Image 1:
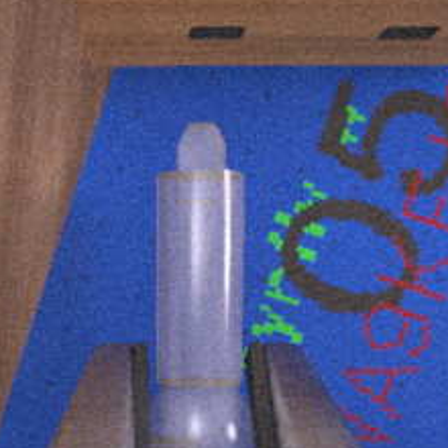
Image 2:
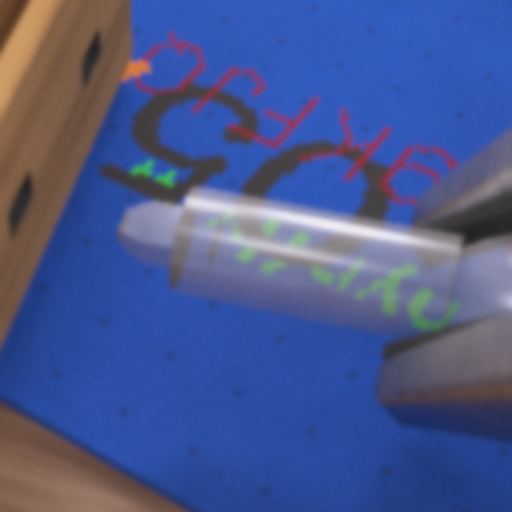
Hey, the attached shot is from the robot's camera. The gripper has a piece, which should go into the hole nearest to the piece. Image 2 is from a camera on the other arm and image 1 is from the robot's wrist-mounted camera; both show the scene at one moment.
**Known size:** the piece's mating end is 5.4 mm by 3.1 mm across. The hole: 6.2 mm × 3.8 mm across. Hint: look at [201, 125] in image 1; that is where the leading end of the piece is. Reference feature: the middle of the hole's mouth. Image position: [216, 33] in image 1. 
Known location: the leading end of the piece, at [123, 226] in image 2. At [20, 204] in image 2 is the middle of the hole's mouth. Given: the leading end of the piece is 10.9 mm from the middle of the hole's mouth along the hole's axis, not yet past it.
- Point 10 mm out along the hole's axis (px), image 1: [215, 121]
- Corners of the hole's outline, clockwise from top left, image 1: [191, 26], [245, 26], [240, 39], [188, 39]
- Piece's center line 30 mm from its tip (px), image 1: [199, 382]
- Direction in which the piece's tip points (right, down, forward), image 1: [0.00, -1.00, -0.09]
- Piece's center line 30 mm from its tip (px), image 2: [451, 290]
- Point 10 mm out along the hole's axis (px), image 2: [121, 223]
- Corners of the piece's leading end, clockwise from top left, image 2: [127, 208], [128, 221], [118, 244], [118, 231]
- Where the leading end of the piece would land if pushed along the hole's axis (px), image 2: [12, 204]
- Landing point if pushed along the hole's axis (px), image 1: [202, 27]

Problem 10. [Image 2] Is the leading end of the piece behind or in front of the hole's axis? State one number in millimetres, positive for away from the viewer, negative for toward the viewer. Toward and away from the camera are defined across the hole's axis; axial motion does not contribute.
-2.6

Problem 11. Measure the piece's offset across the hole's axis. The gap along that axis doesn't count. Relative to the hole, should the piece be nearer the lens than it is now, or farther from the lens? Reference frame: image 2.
Farther

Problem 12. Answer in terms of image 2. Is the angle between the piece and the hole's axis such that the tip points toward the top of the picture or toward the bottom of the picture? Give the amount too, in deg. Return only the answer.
Down, 0.1°
